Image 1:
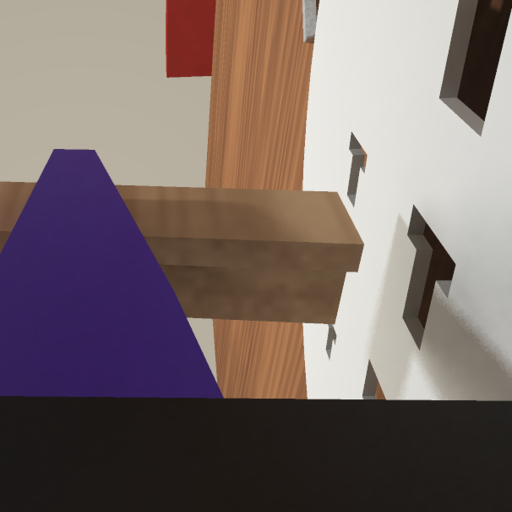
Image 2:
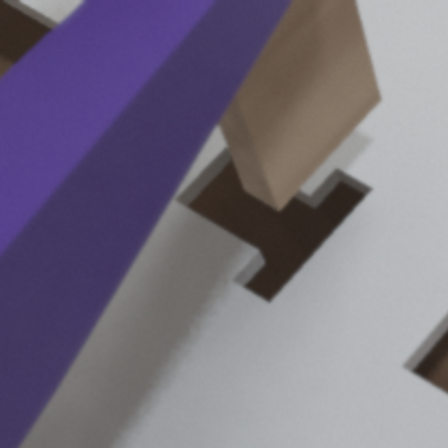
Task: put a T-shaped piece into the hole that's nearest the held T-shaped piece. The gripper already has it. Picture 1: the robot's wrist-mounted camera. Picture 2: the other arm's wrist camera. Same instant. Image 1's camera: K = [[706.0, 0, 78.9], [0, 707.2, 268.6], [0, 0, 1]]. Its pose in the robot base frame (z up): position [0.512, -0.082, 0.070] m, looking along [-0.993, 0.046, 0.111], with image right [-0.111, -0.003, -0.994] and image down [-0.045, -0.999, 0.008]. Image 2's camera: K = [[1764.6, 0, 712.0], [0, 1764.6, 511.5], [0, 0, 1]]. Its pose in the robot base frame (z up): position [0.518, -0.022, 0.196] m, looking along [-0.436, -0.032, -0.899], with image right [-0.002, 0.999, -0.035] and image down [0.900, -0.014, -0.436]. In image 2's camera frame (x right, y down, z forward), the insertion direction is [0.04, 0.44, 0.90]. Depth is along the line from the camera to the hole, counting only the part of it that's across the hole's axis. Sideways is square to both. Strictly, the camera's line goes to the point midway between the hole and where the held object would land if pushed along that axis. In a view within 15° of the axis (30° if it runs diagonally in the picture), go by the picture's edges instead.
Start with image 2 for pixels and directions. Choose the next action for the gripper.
Swing the T-shaped piece's rear end 3° further from the camera, pivoting on its tip. Shift the T-shaped piece 4.9 mm to the left and 2.5 mm nearer to the camera. Then guide it straight in.
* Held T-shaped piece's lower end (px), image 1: (339, 265)
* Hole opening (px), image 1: (421, 285)
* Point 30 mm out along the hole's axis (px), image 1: (224, 286)
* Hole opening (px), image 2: (260, 208)
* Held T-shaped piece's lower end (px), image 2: (268, 116)
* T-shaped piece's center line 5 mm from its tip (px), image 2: (258, 88)
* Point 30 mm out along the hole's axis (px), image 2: (181, 32)
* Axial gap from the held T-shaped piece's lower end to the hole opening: 11.2 mm
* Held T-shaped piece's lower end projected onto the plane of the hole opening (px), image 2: (293, 177)
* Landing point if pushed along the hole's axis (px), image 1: (411, 264)
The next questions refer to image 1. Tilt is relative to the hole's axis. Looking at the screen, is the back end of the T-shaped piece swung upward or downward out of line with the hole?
upward
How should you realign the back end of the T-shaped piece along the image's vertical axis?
Tilt it down
